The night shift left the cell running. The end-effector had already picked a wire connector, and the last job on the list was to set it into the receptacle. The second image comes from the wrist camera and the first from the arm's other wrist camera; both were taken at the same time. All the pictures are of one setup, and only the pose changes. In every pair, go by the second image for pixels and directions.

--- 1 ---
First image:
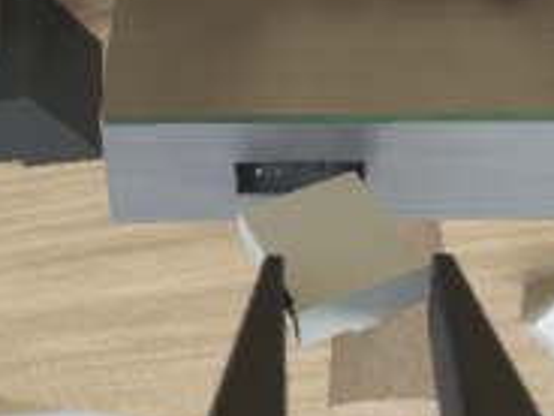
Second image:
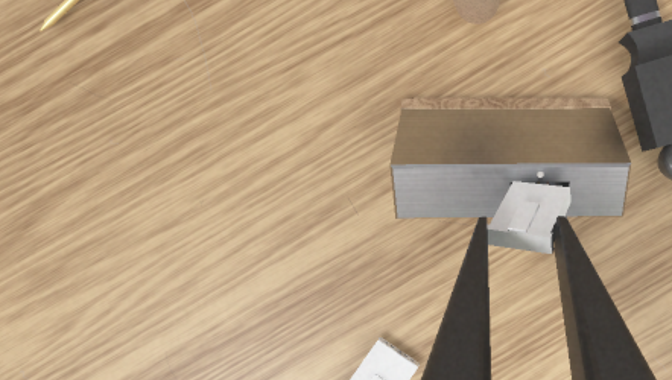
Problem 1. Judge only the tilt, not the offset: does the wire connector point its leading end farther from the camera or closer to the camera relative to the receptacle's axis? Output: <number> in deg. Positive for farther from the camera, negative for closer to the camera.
-2

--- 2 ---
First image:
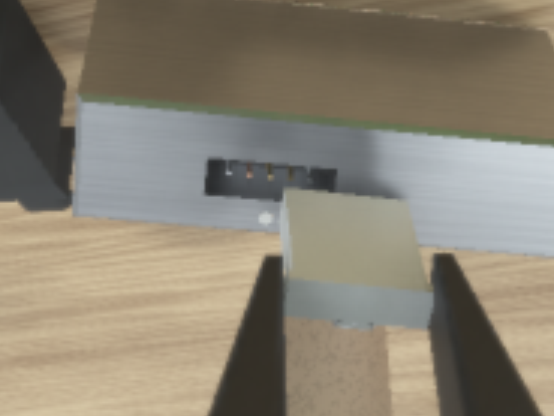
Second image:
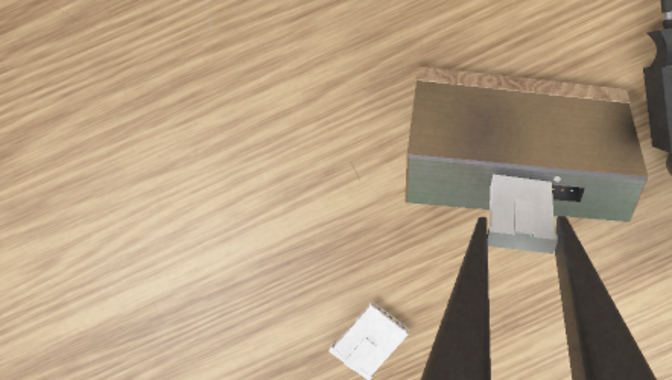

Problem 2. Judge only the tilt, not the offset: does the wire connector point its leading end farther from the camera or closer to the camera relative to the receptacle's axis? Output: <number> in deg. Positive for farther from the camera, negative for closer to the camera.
-1

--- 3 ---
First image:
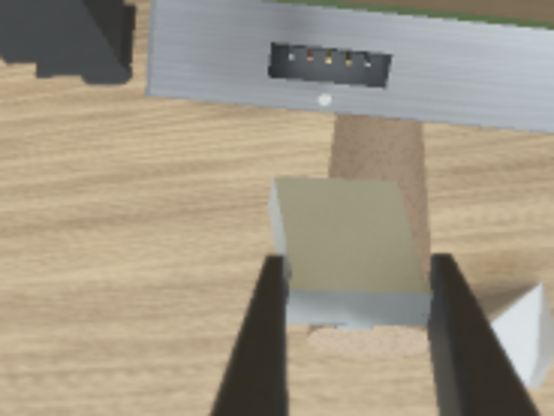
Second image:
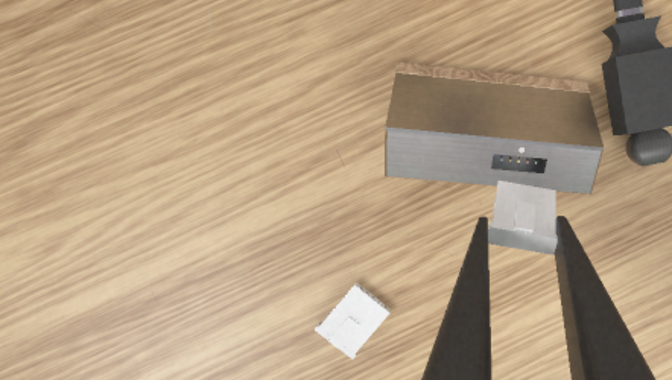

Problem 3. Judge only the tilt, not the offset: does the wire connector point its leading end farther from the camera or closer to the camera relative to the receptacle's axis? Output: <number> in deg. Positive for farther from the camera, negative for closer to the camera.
3

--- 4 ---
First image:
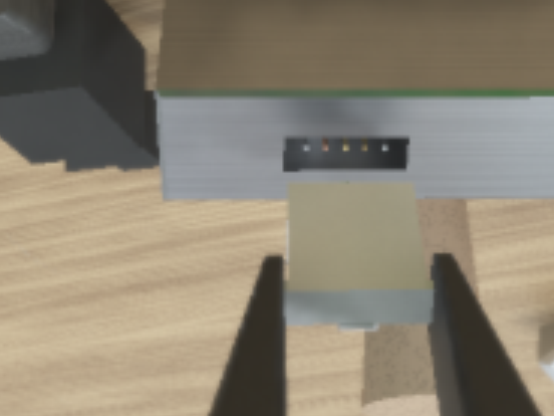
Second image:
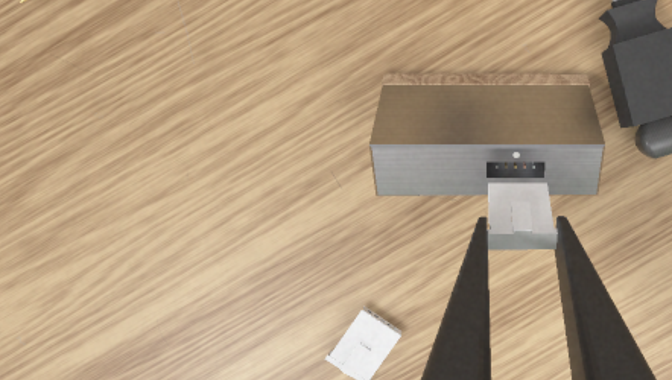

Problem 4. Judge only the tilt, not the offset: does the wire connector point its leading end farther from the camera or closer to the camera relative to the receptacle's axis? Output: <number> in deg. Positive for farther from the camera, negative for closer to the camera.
0

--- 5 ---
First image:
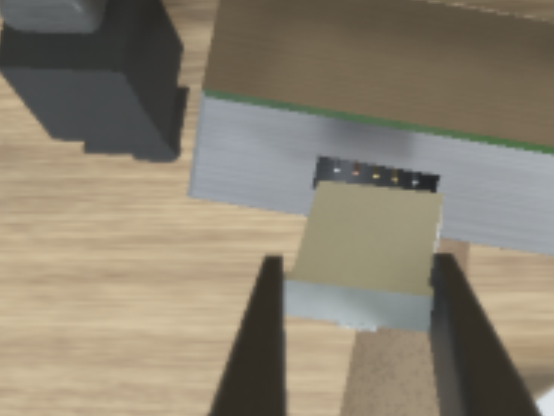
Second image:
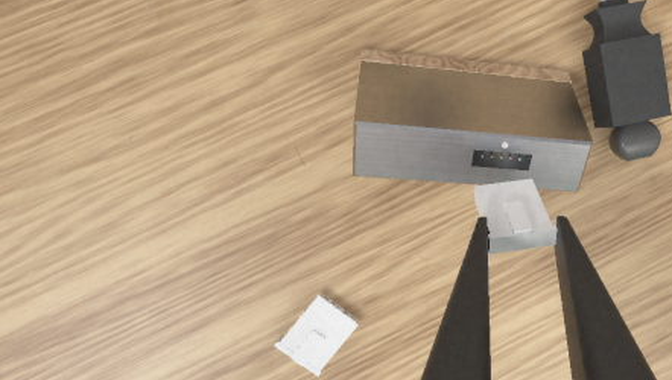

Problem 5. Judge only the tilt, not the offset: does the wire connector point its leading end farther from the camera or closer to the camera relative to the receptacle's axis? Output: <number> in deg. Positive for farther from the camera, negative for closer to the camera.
-2

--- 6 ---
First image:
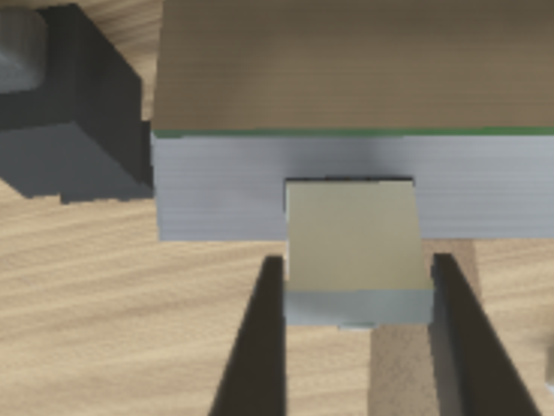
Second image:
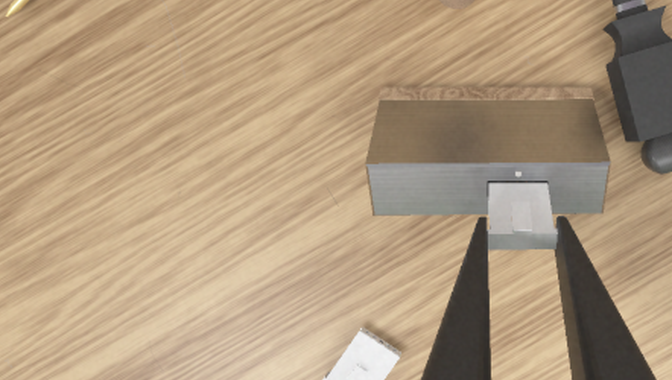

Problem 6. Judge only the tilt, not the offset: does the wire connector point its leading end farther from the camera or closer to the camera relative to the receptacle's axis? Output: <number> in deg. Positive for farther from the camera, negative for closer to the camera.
0
